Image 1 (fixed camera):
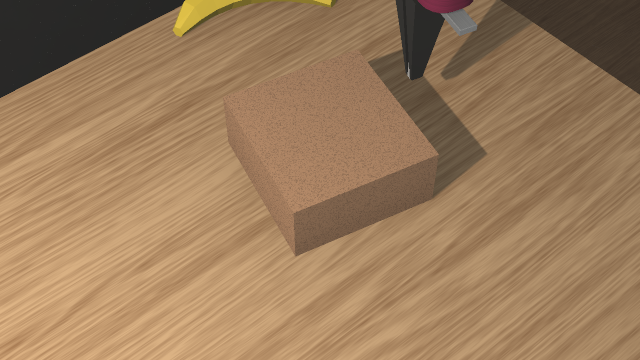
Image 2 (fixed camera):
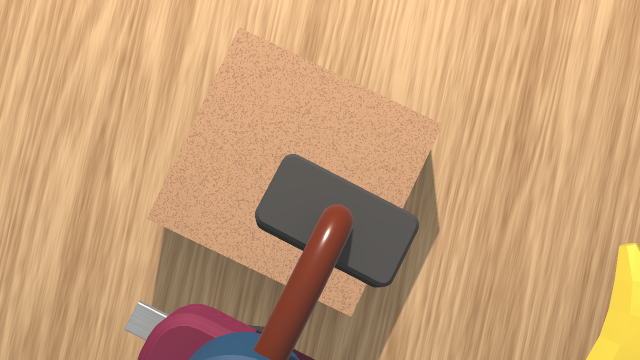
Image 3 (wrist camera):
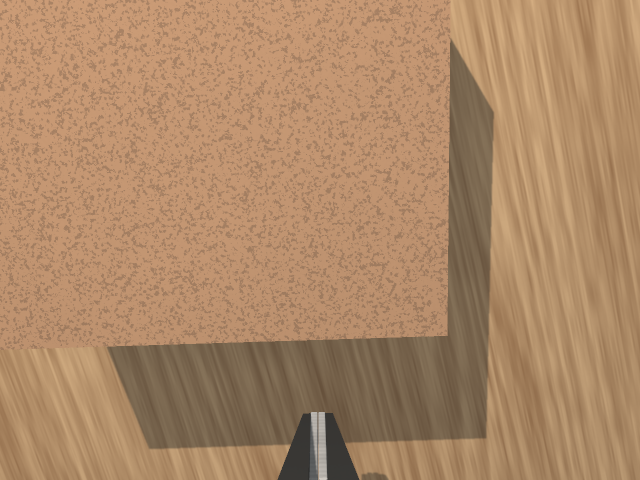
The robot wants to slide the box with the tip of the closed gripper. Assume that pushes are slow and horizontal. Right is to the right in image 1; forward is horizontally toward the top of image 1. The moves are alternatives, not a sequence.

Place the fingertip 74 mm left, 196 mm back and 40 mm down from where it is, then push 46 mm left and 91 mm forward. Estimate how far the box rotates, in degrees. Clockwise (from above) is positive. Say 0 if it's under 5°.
28

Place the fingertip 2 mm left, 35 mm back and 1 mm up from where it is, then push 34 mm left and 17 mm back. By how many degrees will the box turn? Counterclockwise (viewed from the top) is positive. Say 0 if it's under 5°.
0

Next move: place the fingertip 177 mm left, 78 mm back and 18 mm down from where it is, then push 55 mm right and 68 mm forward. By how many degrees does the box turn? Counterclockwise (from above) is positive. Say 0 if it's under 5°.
-32

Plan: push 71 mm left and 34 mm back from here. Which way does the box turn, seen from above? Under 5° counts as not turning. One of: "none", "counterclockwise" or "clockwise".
counterclockwise

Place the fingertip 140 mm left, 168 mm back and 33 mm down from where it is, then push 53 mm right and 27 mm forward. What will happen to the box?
It slides, and turns counterclockwise by about 15° (seen from above).

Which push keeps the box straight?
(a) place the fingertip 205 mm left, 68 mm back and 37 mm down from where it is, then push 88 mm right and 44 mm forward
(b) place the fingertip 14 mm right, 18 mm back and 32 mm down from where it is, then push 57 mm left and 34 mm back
(b)

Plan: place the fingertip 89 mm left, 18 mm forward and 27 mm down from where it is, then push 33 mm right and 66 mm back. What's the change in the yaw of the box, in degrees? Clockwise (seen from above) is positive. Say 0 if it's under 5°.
17
